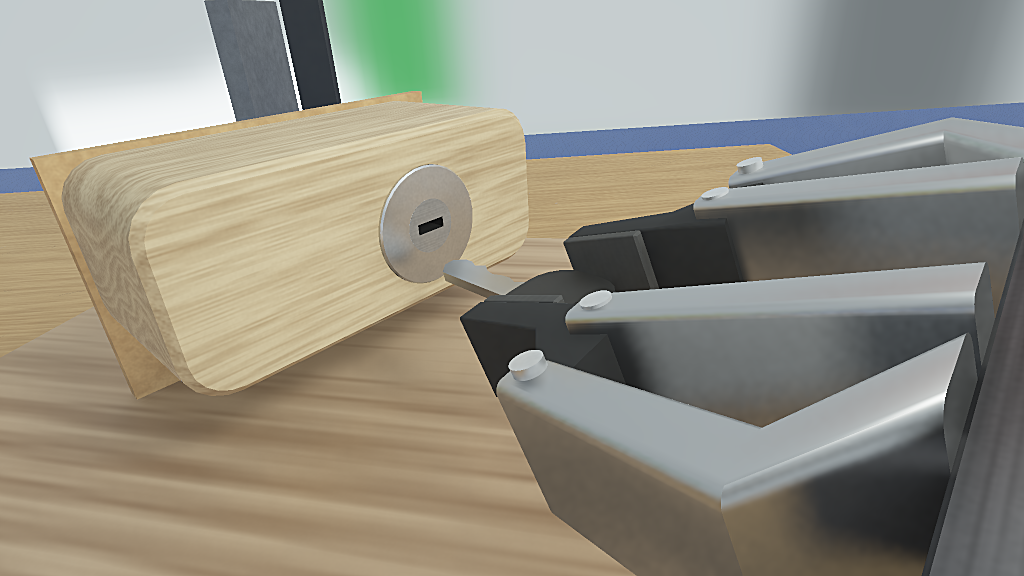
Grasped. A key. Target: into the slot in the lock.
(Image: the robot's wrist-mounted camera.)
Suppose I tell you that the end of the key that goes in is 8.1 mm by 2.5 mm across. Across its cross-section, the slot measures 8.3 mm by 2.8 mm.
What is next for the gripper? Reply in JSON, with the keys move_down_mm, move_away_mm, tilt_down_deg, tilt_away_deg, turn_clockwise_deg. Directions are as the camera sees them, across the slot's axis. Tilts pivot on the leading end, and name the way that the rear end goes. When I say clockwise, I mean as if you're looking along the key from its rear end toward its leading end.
{"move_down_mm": -8.5, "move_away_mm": -2.5, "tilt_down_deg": -1, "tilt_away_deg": 9, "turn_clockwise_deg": 8}
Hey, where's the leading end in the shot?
(450, 266)
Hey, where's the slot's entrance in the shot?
(430, 225)
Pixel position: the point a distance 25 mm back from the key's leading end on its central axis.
(513, 290)
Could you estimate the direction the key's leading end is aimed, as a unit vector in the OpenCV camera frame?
[-0.63, -0.24, 0.74]
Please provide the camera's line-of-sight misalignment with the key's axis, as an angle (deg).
36°
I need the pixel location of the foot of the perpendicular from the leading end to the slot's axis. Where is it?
(453, 232)
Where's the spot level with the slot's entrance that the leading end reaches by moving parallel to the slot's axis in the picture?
(428, 259)
